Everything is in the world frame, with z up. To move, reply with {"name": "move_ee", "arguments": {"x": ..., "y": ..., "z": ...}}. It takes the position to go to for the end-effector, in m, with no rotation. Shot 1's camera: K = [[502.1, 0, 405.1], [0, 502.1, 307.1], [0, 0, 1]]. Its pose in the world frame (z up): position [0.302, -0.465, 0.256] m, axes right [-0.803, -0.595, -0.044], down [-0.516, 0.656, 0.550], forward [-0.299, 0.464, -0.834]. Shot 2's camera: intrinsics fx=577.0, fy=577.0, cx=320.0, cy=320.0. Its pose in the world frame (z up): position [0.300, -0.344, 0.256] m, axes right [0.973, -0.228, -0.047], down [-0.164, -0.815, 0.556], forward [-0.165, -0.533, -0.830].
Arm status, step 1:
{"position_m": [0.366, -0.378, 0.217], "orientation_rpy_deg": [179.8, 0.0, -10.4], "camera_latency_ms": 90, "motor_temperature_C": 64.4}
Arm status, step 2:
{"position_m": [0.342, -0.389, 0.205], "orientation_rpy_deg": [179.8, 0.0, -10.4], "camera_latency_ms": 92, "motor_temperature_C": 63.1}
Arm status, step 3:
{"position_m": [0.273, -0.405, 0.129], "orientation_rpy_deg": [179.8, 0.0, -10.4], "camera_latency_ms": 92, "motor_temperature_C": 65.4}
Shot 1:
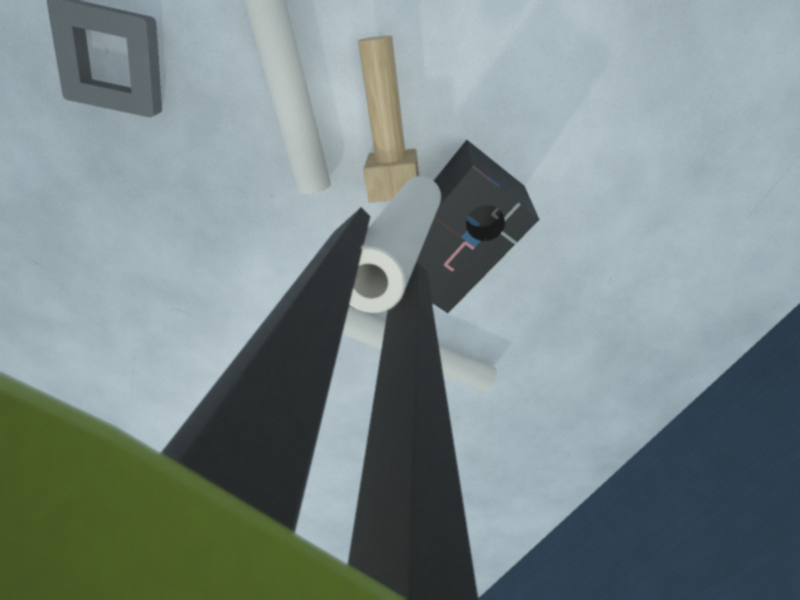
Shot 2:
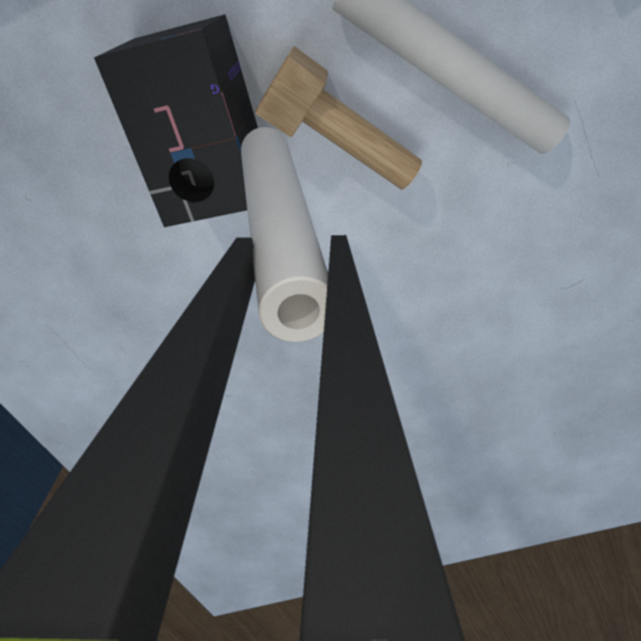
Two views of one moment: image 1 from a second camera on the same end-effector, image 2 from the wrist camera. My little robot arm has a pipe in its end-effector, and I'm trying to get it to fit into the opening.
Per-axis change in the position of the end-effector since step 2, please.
[-0.069, -0.016, -0.076]
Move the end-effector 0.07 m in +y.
{"name": "move_ee", "arguments": {"x": 0.273, "y": -0.335, "z": 0.129}}
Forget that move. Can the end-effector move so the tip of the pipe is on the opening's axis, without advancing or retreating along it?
{"name": "move_ee", "arguments": {"x": 0.242, "y": -0.411, "z": 0.129}}
